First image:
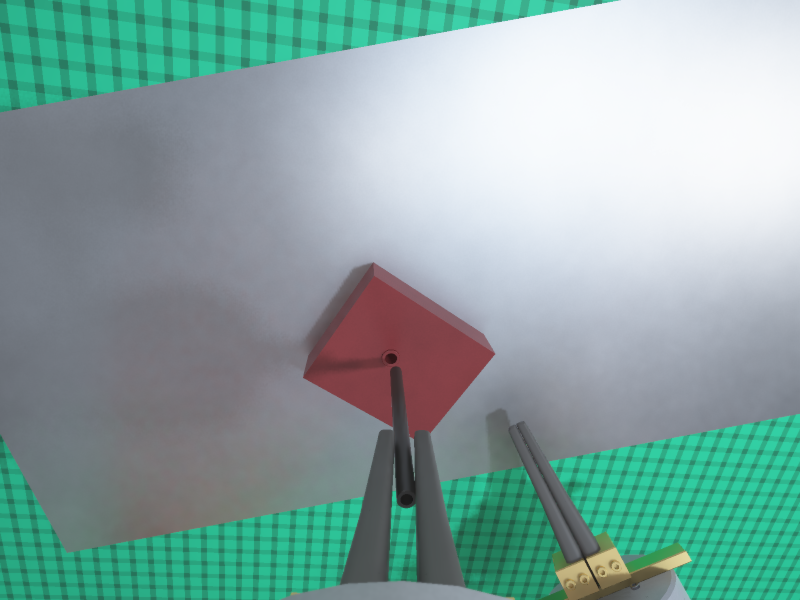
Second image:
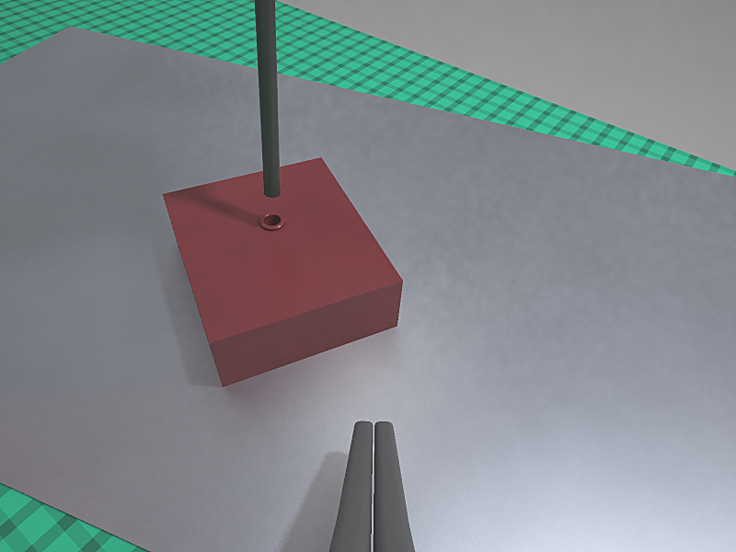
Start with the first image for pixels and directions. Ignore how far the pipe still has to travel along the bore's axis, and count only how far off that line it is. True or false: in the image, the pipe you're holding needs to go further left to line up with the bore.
True

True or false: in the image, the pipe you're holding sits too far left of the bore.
False

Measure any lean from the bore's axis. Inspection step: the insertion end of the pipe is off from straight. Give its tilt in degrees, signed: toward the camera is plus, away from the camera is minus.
-8°

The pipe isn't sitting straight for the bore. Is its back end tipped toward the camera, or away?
Toward
